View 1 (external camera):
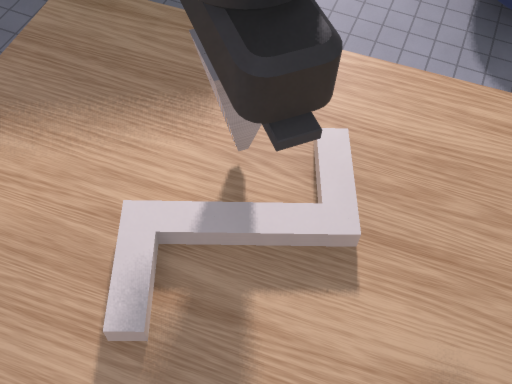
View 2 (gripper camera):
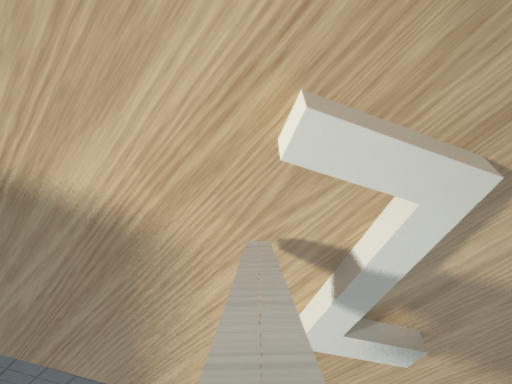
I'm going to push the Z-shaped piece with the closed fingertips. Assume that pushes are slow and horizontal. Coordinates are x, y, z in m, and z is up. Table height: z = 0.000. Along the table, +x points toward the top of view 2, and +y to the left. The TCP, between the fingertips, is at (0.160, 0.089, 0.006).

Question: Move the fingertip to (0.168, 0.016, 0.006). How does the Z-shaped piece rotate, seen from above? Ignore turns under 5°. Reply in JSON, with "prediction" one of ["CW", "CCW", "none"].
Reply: {"prediction": "CW"}
